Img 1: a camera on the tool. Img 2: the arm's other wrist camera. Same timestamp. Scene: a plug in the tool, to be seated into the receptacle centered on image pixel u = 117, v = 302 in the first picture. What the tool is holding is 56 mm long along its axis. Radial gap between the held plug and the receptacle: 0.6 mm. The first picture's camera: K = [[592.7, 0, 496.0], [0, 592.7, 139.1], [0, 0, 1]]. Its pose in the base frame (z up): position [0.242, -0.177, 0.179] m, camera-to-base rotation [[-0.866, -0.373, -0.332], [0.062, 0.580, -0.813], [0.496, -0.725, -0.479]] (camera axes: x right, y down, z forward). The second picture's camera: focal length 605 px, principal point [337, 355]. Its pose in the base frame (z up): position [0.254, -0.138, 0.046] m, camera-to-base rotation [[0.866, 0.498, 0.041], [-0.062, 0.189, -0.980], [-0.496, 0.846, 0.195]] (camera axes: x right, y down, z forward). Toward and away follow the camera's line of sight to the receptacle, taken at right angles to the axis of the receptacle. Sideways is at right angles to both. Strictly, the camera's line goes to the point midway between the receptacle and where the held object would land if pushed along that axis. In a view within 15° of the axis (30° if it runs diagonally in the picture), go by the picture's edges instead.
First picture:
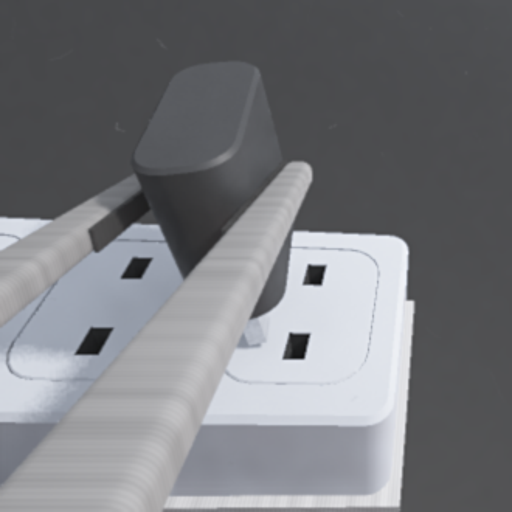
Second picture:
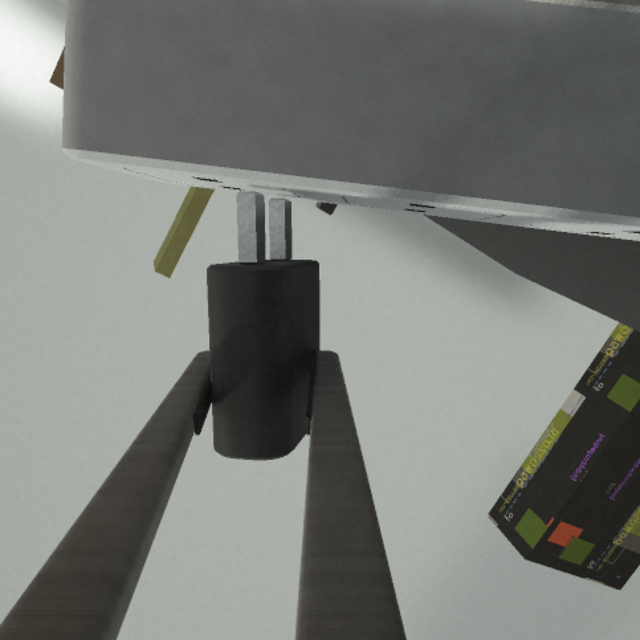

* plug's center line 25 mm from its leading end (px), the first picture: [240, 224]
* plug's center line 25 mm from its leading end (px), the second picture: [268, 305]
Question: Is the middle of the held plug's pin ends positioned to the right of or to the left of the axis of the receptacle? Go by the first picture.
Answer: right
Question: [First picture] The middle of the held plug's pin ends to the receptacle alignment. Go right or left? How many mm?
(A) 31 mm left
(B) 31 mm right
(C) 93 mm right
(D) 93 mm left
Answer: A
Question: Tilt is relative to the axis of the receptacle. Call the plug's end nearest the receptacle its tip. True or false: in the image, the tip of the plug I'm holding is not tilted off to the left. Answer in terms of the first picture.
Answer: True
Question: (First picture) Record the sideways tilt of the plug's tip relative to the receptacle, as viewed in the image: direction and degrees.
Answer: Right, 6.2°
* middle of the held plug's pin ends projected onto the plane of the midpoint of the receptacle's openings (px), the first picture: [266, 300]
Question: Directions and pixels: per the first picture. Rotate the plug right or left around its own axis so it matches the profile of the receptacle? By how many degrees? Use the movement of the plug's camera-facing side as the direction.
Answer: 7.7° left
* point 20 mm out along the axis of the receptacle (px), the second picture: [405, 297]
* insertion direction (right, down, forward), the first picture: [-0.12, 0.81, 0.57]
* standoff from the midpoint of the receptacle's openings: 1 mm
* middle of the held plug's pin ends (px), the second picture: [266, 195]
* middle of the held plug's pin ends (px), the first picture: [265, 297]
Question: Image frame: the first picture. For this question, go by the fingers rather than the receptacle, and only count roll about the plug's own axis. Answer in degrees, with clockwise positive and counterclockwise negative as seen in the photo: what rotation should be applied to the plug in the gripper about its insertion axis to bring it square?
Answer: +11.0°
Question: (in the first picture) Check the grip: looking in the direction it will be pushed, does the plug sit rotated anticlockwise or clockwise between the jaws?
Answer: It sits rotated anticlockwise between the jaws.
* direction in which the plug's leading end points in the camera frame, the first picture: [0.00, 0.81, 0.58]
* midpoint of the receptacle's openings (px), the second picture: [418, 208]
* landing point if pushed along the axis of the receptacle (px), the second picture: [267, 190]
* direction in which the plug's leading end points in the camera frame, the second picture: [0.00, -0.98, -0.19]
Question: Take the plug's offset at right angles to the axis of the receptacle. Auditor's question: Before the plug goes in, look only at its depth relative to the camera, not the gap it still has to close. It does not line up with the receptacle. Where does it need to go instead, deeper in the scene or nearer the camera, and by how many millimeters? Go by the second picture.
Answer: Nearer the camera, 4 mm
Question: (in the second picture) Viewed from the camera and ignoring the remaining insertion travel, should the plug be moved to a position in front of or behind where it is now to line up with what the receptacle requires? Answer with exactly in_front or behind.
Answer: in_front
